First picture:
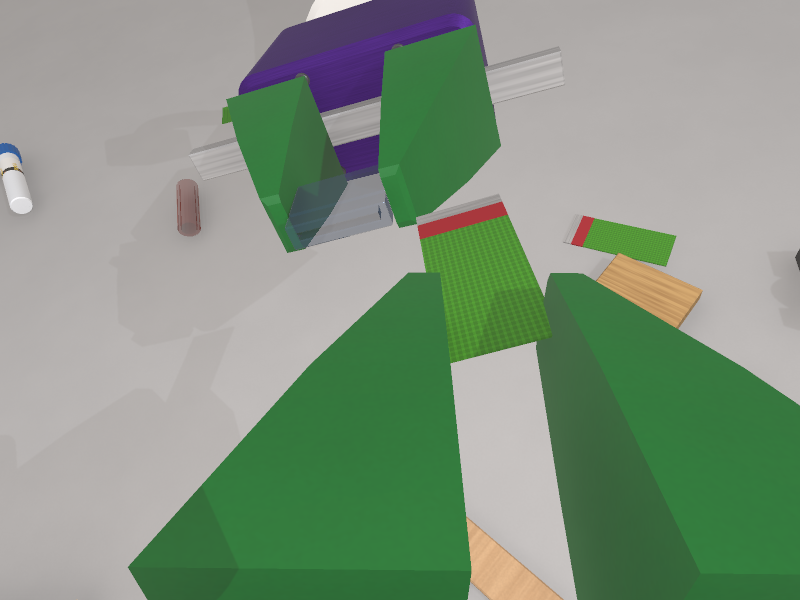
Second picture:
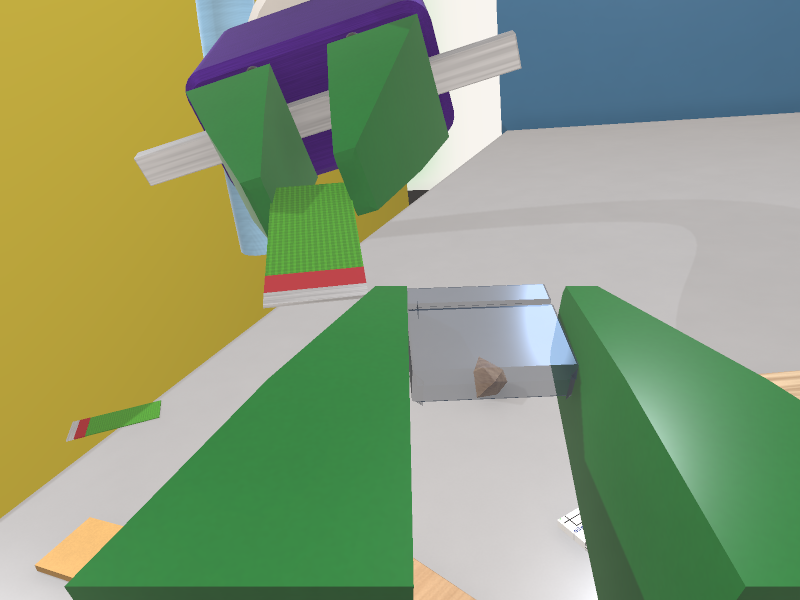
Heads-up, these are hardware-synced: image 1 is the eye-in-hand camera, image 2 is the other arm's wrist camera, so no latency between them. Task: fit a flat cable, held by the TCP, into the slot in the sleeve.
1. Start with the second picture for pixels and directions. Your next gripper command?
Tilt the flat cable's tail end 5.0 deg to the right, pivoting on its leading end. Shift the flat cable 30 mm to the right. Then push it straight in.

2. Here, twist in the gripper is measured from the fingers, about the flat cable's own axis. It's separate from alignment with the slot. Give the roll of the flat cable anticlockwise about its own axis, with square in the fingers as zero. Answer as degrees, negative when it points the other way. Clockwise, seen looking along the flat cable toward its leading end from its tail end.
+15.8

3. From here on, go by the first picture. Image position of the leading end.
(457,206)

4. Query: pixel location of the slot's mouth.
(338,227)

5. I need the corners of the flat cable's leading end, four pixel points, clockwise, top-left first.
(416,217), (498,193), (498,196), (417,219)

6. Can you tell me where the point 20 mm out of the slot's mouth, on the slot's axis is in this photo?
(329,274)

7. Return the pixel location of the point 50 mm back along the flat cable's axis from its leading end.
(499,346)

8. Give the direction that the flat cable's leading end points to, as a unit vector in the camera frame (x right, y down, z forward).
[-0.07, -0.60, 0.79]

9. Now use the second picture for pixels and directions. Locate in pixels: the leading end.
(316,301)

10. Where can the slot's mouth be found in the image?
(473,299)

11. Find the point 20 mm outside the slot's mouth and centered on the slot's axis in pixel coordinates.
(459,244)

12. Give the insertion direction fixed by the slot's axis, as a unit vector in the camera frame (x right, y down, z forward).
[0.06, 0.60, -0.80]

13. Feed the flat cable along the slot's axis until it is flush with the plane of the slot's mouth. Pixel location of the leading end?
(315,310)

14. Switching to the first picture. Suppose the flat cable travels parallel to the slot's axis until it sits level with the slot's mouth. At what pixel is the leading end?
(456,201)
